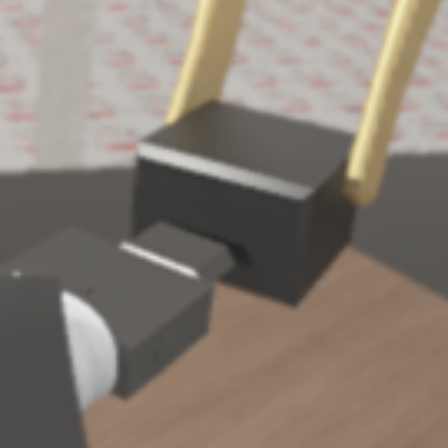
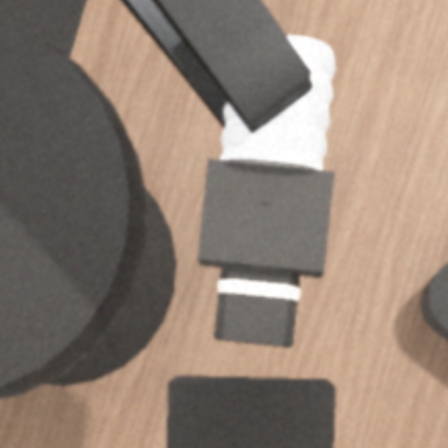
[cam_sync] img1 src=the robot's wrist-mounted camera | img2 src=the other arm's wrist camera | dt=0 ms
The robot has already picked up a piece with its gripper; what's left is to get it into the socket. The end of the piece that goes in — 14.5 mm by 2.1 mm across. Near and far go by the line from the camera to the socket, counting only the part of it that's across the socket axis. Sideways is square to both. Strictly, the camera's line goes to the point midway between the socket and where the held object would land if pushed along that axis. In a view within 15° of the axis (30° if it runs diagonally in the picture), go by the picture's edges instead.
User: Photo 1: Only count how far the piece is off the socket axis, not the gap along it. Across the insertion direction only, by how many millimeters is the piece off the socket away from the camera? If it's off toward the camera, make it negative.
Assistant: -3 mm

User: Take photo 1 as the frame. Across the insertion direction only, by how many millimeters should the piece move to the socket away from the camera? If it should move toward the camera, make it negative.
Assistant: +3 mm

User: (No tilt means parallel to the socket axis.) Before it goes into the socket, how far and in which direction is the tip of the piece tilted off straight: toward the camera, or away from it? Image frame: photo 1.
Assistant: 4° toward the camera

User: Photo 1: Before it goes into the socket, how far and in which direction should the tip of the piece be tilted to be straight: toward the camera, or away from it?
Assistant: 4° away from the camera
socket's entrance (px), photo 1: (204, 245)
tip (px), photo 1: (192, 240)
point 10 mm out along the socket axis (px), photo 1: (173, 271)
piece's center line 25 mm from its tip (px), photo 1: (84, 315)
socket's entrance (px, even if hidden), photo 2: (256, 378)
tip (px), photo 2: (253, 343)
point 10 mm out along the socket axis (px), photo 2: (257, 324)
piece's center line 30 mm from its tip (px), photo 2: (270, 178)
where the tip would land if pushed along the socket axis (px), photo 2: (252, 377)
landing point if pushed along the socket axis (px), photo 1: (211, 224)

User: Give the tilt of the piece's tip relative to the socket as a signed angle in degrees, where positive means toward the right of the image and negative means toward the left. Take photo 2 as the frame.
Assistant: -5°

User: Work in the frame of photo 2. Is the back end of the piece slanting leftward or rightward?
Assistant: It slants rightward.

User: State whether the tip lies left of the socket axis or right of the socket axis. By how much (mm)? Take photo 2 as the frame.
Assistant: left, 1 mm
